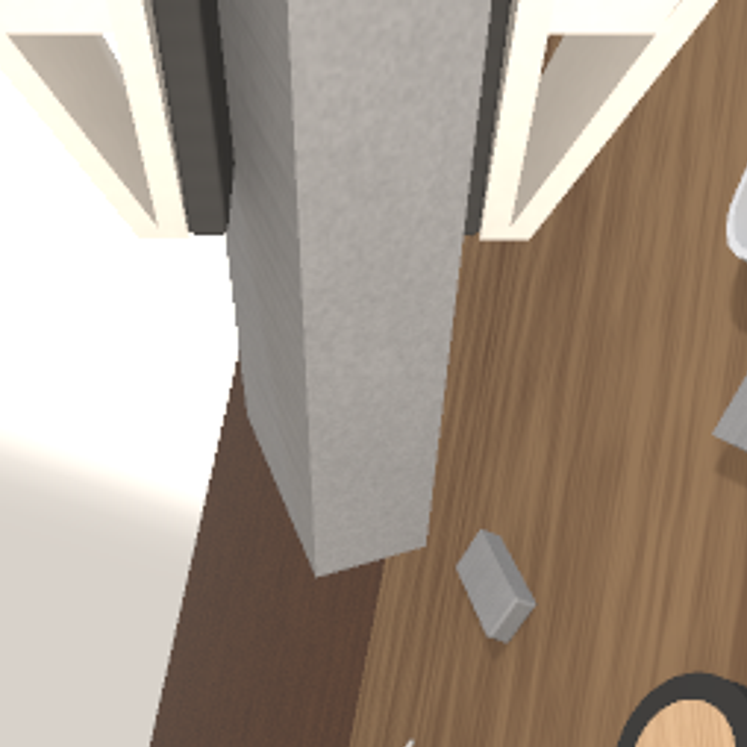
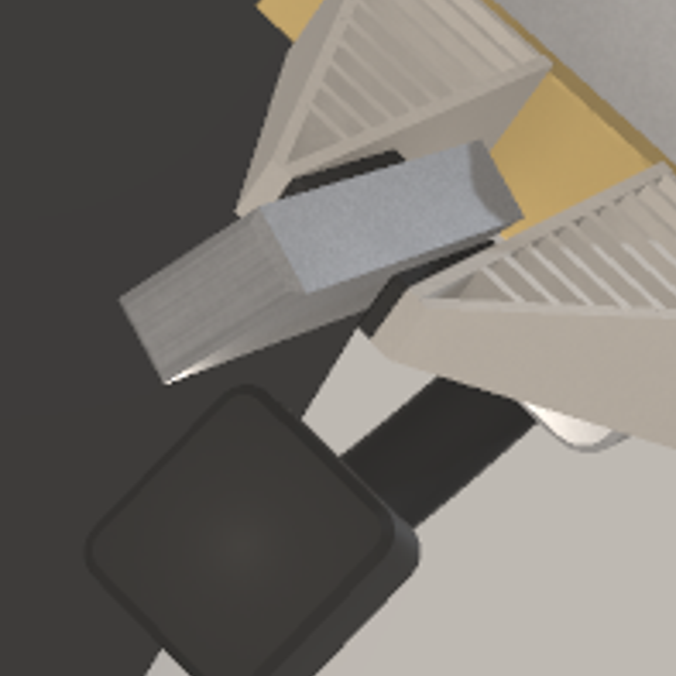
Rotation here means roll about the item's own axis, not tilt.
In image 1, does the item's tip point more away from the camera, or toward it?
away
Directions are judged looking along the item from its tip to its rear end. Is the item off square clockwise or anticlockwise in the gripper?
clockwise
